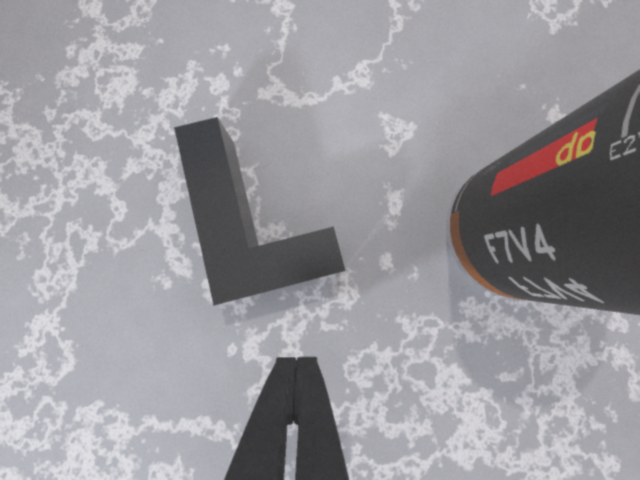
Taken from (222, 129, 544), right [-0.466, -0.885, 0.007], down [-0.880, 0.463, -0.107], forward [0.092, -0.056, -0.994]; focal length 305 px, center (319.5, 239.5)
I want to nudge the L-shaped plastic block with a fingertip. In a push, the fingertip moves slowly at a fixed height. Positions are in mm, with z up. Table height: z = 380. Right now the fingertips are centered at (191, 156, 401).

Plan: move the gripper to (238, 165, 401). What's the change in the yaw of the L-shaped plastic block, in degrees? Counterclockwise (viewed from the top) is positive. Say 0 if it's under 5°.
-13

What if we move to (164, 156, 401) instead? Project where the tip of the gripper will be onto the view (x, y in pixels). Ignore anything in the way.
(324, 417)

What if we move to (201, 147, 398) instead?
(304, 330)
